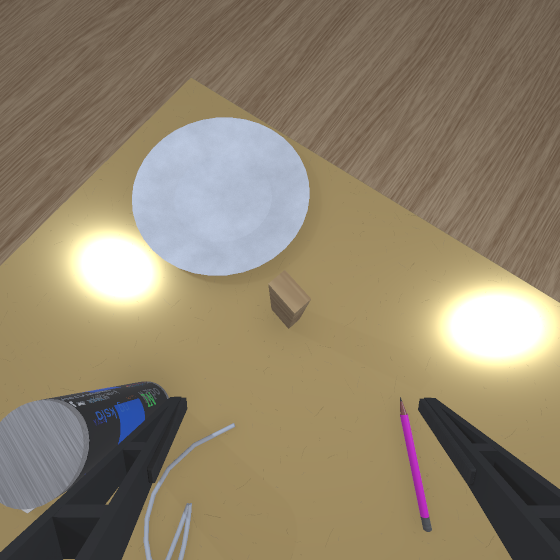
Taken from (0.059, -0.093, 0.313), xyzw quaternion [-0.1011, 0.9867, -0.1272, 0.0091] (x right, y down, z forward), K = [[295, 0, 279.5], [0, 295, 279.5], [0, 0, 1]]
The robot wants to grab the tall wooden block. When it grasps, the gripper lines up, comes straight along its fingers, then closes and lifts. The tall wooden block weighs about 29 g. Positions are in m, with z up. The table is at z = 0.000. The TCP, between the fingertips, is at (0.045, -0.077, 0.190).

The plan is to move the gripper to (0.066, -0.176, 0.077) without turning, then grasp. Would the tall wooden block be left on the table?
Yes
